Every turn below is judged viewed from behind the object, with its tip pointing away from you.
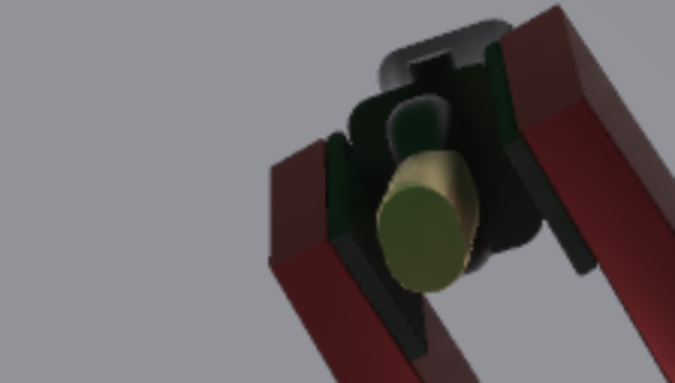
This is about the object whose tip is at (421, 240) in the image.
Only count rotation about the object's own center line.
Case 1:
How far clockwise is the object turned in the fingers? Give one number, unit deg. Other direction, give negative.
-11.7
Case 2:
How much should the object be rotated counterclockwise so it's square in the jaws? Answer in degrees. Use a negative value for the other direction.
-11.7
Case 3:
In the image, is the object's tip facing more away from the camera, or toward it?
toward
